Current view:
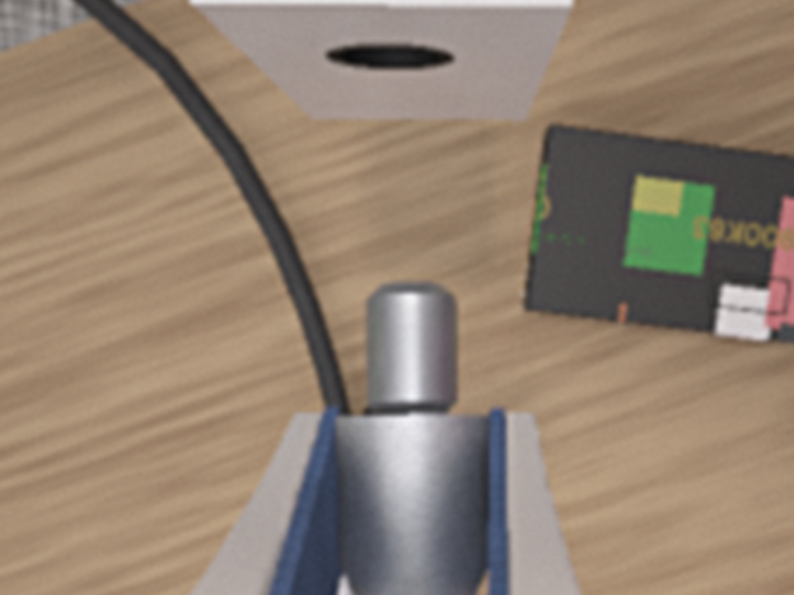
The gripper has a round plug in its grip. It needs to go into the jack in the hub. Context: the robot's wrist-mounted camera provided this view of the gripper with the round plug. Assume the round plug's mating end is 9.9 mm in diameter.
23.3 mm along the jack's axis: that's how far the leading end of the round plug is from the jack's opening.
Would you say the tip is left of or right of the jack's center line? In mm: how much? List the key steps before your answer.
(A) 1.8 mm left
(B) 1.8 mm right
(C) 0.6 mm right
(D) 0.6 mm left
Tip at (411, 286), jack at (390, 57)
Gap along the axis ≈ 23.3 mm
Pushed straight in, it lands at (408, 60)
Its miss has a component of 17.8 px right
Scale that way ≈ 9.72 px/mm
Offset = 17.8 / 9.72 = 1.8 mm
Answer: B
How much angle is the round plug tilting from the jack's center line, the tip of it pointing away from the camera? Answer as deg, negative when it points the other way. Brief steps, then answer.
If it were straight, the round plug would be seen about 91° from end-on
It's seen about 82° from end-on
Its tail end leans 91 - 82 = 9° toward the camera, so its tip points away from the camera
Answer: +9
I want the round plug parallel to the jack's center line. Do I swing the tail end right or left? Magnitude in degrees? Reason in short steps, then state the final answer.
Tip at (411, 286)
30 mm back along its center line: (415, 564)
If it were straight, that would be at (414, 555)
The difference has a component of 0.1 px right
At about 9.11 px/mm, that's 0.1 / 9.11 = 0.0 mm
Its tail end leans asin(0.0 / 30) = 0° that way
Answer: 0°
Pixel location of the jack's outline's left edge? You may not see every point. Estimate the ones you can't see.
(338, 56)
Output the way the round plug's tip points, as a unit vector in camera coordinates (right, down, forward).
[-0.02, -1.00, 0.00]
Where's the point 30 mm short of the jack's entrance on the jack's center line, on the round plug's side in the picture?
(395, 349)
